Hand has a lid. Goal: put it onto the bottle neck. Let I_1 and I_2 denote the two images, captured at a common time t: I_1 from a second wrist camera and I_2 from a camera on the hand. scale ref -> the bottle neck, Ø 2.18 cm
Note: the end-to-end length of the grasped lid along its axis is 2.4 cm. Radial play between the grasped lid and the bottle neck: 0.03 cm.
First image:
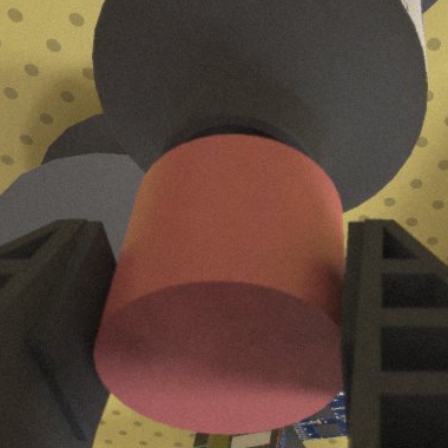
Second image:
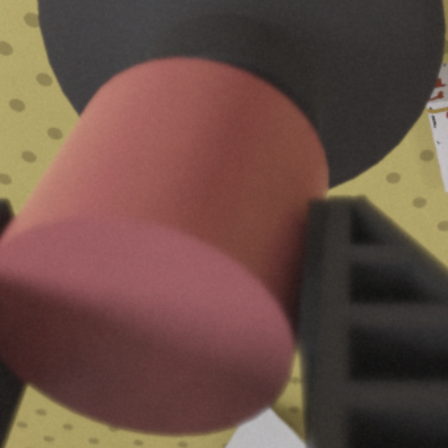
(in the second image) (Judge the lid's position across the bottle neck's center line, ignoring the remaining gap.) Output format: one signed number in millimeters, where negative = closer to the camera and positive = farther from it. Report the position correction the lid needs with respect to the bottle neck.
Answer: 1
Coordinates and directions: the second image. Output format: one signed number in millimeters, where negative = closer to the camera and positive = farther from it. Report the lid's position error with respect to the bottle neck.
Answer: -1
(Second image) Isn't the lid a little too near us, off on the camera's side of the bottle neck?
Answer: Yes
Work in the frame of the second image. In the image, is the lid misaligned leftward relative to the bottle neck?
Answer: Yes
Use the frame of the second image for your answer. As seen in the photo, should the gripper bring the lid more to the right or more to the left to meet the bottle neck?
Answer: It should bring it more to the right.
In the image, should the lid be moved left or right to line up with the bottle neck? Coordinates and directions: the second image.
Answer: Right
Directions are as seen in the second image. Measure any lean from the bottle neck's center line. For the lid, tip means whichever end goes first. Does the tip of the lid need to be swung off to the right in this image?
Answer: No.
